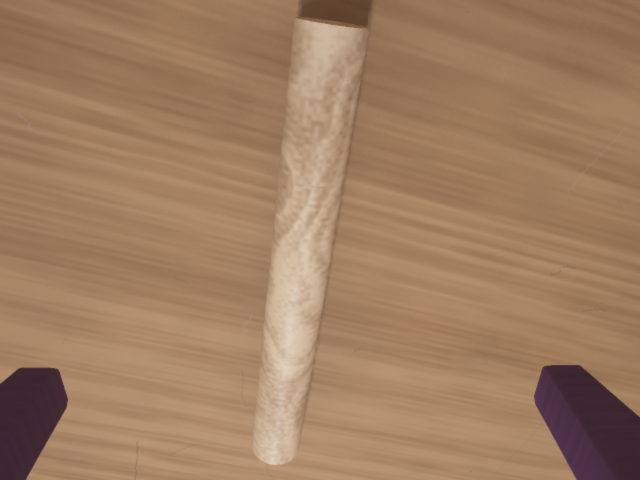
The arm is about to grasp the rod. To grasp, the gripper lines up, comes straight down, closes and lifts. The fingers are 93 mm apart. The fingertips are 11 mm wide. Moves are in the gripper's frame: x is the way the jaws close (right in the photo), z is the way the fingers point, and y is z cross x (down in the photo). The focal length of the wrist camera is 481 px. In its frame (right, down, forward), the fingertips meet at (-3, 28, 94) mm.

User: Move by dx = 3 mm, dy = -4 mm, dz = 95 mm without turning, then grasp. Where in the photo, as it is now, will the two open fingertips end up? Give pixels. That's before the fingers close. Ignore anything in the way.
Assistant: (184, 186) and (438, 188)

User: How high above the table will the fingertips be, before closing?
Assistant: 22 mm

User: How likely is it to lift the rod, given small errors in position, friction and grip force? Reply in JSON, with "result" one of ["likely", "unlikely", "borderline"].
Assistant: {"result": "unlikely"}

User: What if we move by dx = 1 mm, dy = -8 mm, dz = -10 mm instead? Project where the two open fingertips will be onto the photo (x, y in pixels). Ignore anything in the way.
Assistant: (30, 395) and (578, 392)

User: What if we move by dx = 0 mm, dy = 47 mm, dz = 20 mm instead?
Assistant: (135, 461) and (469, 458)

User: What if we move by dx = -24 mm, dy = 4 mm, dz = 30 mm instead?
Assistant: (26, 309) and (393, 309)

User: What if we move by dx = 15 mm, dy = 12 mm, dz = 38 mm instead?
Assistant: (189, 316) and (520, 315)

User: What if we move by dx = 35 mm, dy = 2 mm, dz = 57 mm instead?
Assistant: (268, 253) and (570, 253)

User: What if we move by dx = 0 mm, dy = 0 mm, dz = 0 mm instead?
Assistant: (63, 385) and (537, 382)
